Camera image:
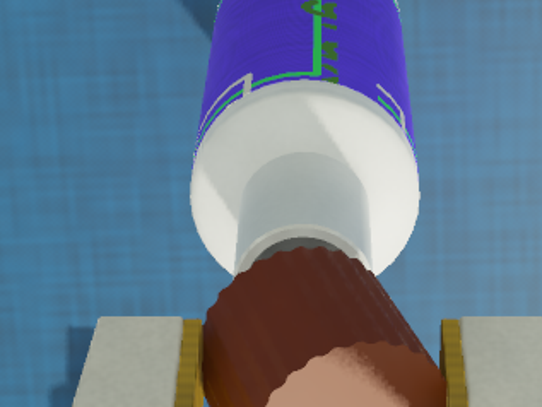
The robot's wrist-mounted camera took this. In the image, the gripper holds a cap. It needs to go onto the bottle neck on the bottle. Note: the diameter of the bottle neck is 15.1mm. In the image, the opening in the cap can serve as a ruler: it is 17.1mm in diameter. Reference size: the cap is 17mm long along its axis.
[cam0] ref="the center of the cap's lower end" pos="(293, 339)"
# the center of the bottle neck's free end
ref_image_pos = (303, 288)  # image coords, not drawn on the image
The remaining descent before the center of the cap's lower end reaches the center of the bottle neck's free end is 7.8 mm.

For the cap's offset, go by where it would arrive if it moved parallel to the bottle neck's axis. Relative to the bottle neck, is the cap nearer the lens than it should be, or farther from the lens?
Farther
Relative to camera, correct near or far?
Near
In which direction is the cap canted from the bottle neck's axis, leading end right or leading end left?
Left
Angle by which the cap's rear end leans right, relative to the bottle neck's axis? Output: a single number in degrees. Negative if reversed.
19
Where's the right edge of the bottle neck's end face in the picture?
(373, 290)
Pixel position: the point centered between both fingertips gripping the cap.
(321, 353)
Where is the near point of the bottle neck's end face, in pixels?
(304, 225)
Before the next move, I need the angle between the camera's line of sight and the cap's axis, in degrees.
38 degrees
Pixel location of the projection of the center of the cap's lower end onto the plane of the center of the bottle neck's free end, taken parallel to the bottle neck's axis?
(294, 296)
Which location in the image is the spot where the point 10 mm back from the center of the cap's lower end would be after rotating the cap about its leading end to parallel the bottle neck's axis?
(292, 400)
